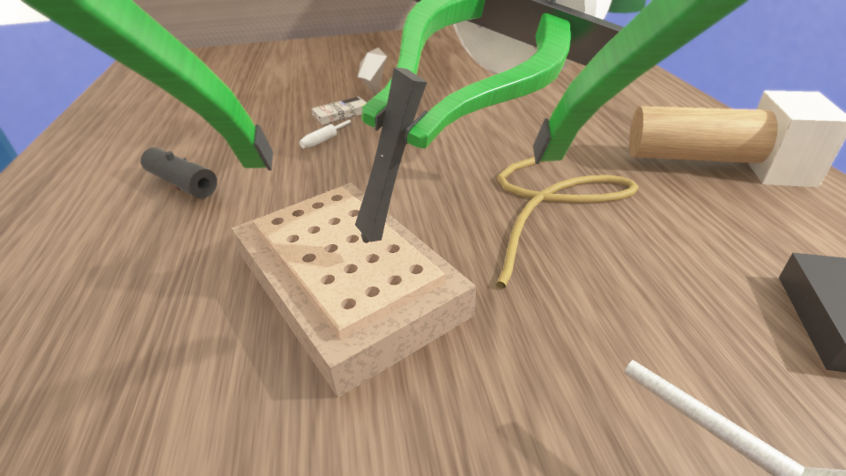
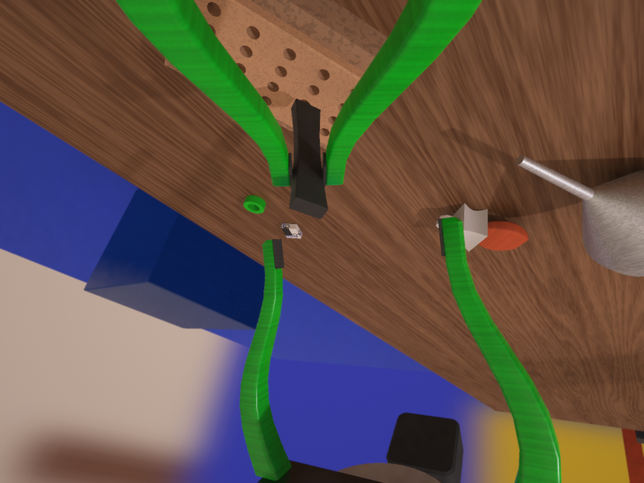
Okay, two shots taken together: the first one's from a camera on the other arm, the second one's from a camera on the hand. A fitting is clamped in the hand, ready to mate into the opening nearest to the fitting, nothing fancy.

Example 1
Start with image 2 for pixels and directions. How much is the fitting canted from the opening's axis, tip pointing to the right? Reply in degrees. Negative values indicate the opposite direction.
-10
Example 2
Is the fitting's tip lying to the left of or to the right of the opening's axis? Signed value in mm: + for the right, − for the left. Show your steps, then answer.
Tip at (305, 104), opening at (313, 90)
Gap along the axis ≈ 9.6 mm
Pushed straight in, it lands at (309, 90)
Its miss has a component of 3.2 px to the left
Scale that way ≈ 2.02 px/mm
Offset = 3.2 / 2.02 = 1.6 mm
Answer: -1.6
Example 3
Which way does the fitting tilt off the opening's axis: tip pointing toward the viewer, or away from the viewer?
Away
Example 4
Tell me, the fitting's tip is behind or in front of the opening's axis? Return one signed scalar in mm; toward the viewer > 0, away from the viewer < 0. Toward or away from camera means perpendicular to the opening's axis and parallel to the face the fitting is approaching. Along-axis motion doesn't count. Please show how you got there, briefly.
Image 2: tip at (305, 104), opening at (313, 90)
Image 1: tip at (365, 241), opening at (372, 258)
Let g be the gap along the axis, d the offset away from image 2's camera, and s the offset to the right in image 2
s ≈ -1.6 mm
In image 2 it looks 7.2 mm out along the axis: 0.67 g + 0.74 d = 7.2
In image 1 it looks 7.7 mm out along the axis: 0.77 g - 0.4 d - 0.5 s = 7.7
Solving: g = 9.5 mm, d = 1.1 mm
Answer: -1.1
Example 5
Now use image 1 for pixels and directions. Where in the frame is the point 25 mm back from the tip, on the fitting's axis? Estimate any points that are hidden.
(379, 191)
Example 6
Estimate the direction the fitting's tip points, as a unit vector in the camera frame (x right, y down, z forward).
[-0.28, 0.81, 0.51]
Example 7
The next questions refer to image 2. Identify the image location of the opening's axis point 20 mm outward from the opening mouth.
(304, 119)
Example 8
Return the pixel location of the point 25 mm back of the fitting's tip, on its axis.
(306, 133)
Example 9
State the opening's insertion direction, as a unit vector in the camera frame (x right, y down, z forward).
[0.20, -0.87, 0.45]
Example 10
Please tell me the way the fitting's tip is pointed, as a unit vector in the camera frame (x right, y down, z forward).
[-0.04, -0.76, 0.65]
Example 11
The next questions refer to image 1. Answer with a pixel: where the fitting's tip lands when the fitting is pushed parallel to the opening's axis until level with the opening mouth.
(368, 258)
